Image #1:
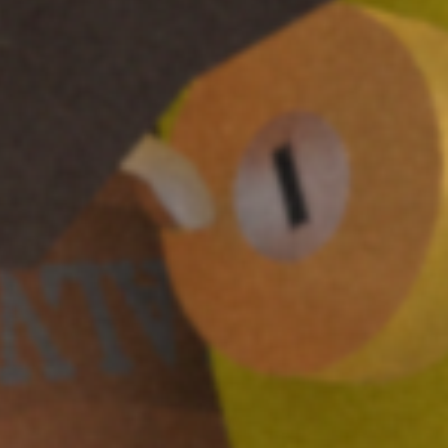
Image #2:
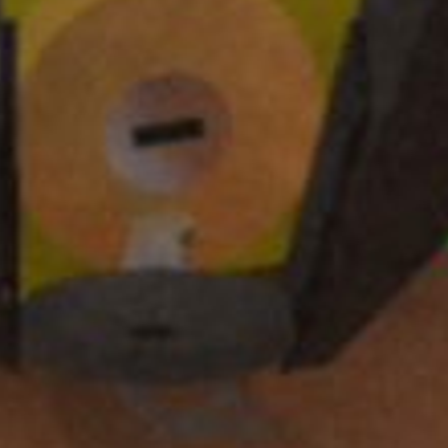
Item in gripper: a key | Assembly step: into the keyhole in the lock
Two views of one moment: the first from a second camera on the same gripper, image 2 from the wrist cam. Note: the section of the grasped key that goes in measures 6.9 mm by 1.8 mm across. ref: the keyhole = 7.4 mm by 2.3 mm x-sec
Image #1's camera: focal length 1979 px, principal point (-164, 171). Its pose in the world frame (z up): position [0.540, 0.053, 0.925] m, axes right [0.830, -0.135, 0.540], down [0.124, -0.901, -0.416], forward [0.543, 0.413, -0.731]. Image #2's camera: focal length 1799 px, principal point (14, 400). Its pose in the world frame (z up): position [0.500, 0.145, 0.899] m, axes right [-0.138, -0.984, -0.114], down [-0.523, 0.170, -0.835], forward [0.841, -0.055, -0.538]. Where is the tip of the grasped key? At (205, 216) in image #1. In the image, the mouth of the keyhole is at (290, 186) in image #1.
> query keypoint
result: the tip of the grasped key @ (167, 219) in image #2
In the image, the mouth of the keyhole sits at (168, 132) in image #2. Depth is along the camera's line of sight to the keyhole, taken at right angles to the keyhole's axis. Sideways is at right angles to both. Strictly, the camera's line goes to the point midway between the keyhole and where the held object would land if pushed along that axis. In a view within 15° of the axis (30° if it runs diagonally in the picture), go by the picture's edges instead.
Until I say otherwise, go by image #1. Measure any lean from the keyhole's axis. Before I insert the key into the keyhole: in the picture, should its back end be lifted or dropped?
Dropped
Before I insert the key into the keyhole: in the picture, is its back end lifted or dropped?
Lifted
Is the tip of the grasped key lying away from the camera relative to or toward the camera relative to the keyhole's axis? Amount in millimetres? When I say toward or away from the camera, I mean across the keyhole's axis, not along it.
away, 8.1 mm
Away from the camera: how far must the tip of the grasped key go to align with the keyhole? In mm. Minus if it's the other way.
-8.1
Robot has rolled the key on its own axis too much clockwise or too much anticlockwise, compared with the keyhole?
clockwise
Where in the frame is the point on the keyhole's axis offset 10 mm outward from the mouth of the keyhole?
(203, 171)
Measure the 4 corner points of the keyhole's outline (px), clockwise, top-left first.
(270, 152), (290, 140), (310, 220), (290, 232)
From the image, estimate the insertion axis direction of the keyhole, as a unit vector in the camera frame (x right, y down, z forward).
[0.83, 0.12, 0.54]
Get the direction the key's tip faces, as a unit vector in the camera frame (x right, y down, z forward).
[0.70, 0.40, 0.59]
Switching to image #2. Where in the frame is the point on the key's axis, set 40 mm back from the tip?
(152, 347)
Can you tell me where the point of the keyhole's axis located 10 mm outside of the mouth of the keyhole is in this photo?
(190, 174)
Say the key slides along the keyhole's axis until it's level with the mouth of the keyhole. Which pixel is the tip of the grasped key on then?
(164, 213)
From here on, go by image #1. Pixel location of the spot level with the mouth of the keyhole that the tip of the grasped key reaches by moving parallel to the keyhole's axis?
(216, 217)
